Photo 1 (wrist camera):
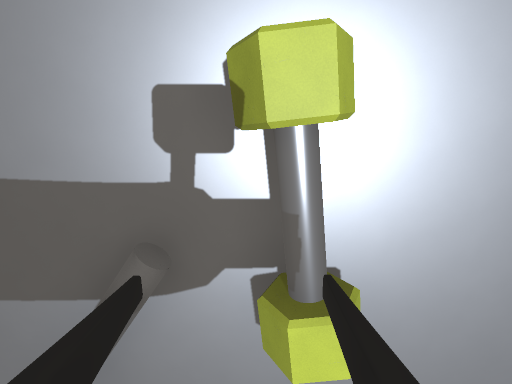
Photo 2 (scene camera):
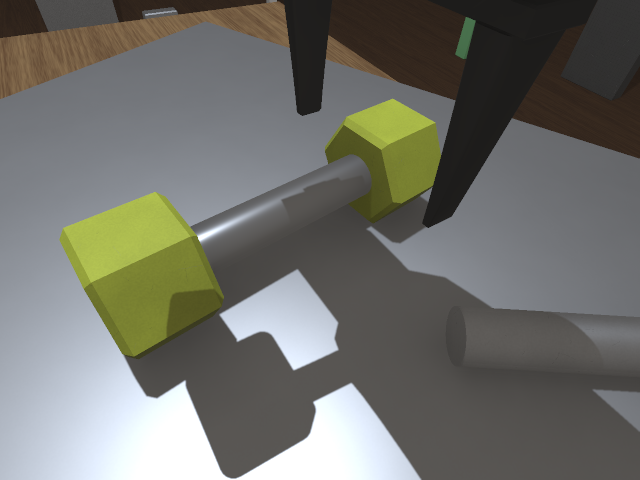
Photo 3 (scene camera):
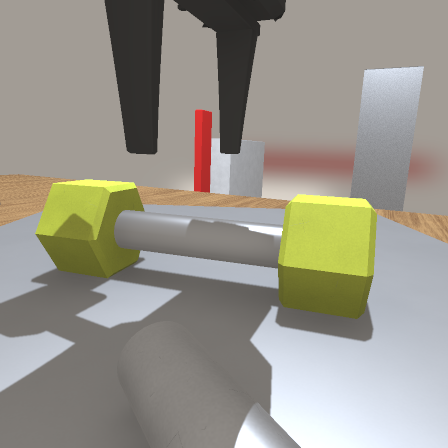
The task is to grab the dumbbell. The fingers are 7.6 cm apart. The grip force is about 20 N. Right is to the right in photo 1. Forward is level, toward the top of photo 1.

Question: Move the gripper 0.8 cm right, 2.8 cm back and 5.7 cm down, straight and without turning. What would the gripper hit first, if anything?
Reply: The dumbbell

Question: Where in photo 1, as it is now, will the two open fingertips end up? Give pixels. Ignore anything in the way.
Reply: [192, 275] and [312, 274]

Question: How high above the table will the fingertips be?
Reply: 1.9 cm

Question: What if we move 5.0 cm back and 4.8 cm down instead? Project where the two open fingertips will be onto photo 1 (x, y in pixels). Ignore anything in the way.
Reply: [179, 314] and [300, 313]

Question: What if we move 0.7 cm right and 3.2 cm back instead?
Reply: [163, 349] and [334, 348]
